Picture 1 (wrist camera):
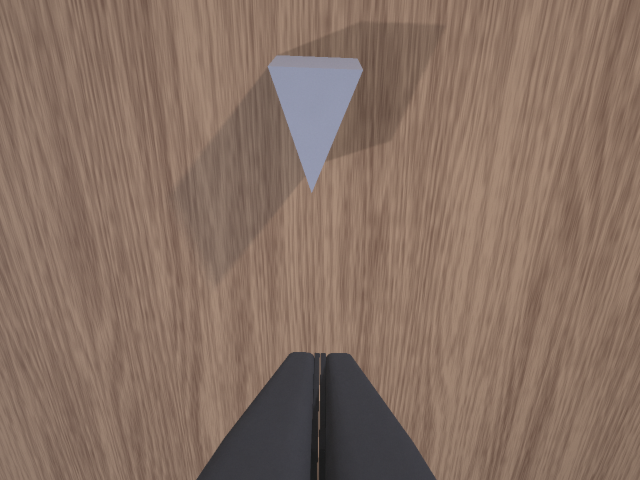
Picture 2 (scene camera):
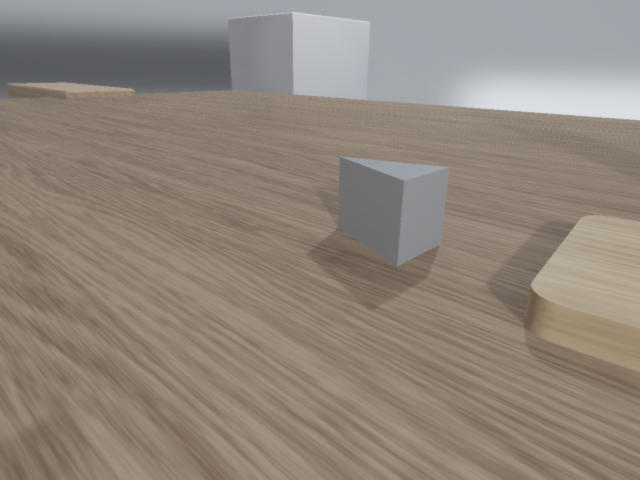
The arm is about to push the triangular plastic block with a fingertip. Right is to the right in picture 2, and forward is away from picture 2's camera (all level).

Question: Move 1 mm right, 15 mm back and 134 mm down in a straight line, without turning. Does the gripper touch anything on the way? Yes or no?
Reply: Yes
